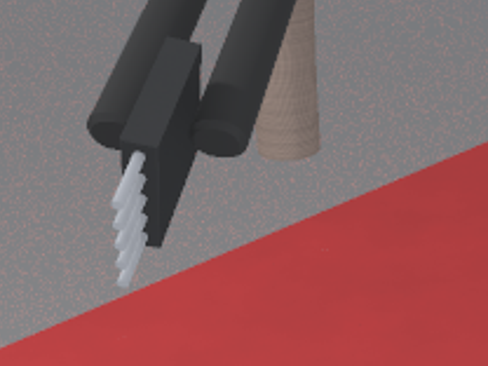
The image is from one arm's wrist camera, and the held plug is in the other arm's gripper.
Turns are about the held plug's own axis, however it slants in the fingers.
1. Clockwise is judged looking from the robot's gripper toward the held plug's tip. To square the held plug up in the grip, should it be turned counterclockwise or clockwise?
Clockwise

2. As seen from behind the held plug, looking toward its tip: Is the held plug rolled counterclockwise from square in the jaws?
Yes
